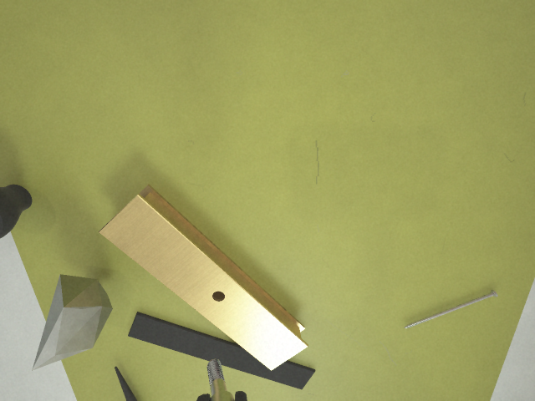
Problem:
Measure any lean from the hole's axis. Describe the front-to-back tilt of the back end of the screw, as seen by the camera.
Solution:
Leaning toward the camera
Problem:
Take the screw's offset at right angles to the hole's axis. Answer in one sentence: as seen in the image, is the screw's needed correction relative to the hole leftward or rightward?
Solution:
Its needed correction is leftward.
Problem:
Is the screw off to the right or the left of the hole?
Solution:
It's off to the right.
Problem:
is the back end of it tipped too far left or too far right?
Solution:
right
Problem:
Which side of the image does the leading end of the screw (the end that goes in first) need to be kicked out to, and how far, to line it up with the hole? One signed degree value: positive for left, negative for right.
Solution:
-13°
